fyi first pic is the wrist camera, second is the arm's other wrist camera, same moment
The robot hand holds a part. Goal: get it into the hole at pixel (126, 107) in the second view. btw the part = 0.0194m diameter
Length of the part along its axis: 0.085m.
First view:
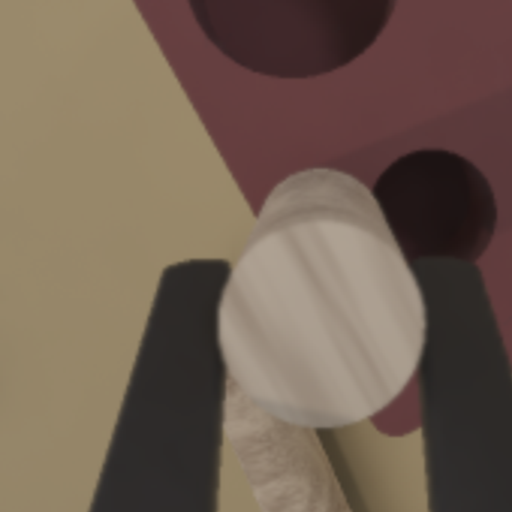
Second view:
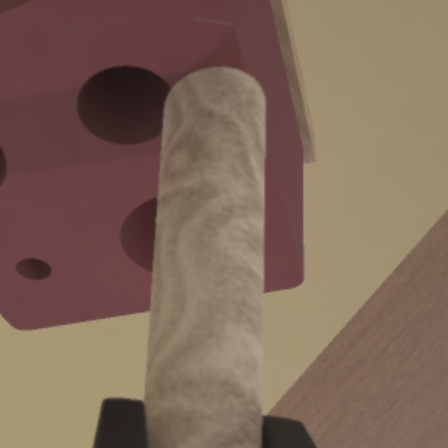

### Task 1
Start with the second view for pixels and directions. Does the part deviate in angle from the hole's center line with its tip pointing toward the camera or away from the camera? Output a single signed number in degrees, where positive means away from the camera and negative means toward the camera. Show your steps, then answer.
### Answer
If it were straight, the part would be seen about 44° from end-on
It's seen about 44° from end-on
Its back end leans 44 - 44 = 0°
Final answer: 0
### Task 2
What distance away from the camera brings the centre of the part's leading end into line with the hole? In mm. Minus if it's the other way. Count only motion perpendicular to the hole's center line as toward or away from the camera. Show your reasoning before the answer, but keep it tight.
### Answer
Tip at [214, 108], hole at [126, 107]
Gap along the axis ≈ 0.2 mm
Pushed straight in, it lands at [214, 108]
Its miss has a component of 0.6 px toward the camera
Scale that way ≈ 4.04 px/mm
Offset = 0.6 / 4.04 = 0.1 mm
Final answer: 0.1
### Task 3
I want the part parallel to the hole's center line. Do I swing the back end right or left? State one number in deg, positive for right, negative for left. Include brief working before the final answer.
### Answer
Tip at [214, 108]
50 mm back along its center line: [205, 331]
If it were straight, that would be at [204, 332]
The difference has a component of 0.2 px right
At about 5.84 px/mm, that's 0.2 / 5.84 = 0.0 mm
Its back end leans asin(0.0 / 50) = 0° that way
Final answer: 0
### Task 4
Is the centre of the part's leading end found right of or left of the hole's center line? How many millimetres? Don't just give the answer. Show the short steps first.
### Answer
Tip at [214, 108], hole at [126, 107]
Gap along the axis ≈ 0.2 mm
Pushed straight in, it lands at [214, 108]
Its miss has a component of 88.2 px right
Scale that way ≈ 5.11 px/mm
Offset = 88.2 / 5.11 = 17.3 mm
Final answer: Right, 17.3 mm
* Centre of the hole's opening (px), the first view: [432, 213]
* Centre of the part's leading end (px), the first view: [320, 232]
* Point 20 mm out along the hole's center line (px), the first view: [443, 225]
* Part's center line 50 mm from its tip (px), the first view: [321, 275]
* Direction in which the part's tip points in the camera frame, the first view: [0.00, 0.05, 1.00]
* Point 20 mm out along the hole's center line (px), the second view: [118, 189]
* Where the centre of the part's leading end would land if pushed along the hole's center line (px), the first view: [320, 232]
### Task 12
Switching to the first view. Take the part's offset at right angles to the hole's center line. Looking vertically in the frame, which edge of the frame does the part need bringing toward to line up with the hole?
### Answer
The top edge
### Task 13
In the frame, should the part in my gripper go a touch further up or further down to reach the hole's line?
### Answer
up
